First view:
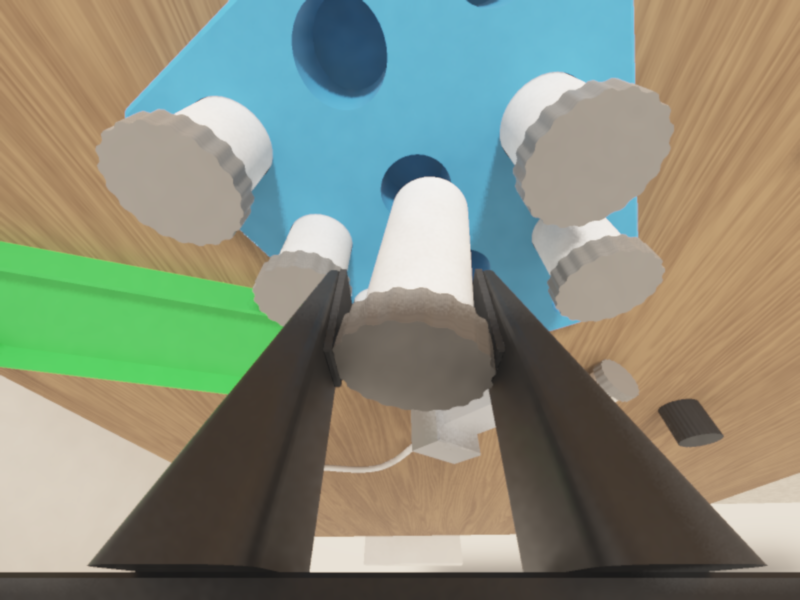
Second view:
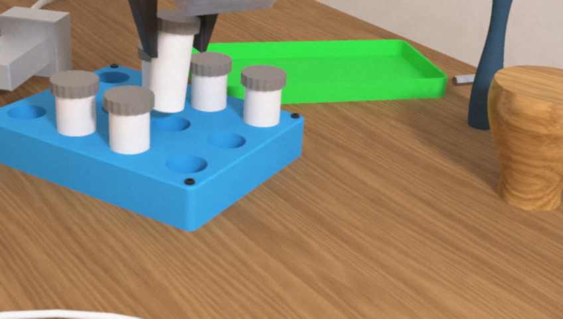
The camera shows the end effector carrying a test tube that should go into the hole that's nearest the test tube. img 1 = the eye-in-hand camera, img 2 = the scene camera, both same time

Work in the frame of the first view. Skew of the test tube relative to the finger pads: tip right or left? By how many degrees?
7.3° right
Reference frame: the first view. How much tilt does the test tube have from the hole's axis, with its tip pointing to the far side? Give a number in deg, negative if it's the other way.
1.3
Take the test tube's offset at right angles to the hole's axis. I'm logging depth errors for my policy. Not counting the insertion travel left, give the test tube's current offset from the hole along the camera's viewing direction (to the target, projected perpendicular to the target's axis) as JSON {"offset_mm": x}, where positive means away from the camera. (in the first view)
{"offset_mm": 2.1}
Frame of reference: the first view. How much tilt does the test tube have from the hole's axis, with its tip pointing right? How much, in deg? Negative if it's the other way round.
7.1
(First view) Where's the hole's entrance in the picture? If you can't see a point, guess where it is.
(416, 191)
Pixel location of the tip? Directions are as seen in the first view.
(429, 212)
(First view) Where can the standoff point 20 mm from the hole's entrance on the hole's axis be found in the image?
(418, 224)
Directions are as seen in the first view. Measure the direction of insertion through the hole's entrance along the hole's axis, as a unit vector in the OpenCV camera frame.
[0.00, -0.71, 0.70]
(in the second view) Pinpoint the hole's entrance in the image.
(171, 123)
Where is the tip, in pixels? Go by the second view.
(164, 107)
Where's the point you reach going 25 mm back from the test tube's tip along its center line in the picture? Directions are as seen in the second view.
(170, 67)
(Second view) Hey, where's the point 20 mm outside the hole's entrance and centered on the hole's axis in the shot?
(171, 92)
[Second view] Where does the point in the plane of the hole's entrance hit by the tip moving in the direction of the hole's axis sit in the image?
(164, 123)
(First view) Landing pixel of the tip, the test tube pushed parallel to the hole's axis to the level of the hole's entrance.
(427, 195)
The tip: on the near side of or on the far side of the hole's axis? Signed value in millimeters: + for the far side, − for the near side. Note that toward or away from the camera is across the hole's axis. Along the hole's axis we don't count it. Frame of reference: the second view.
0.0
